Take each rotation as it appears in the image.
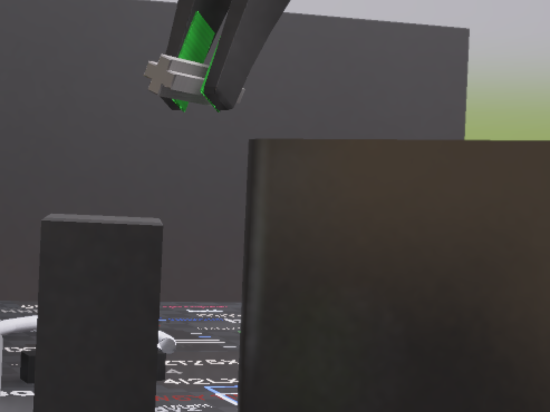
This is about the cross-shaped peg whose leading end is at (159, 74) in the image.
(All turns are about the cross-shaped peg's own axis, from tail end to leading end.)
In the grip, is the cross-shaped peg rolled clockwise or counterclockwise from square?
clockwise
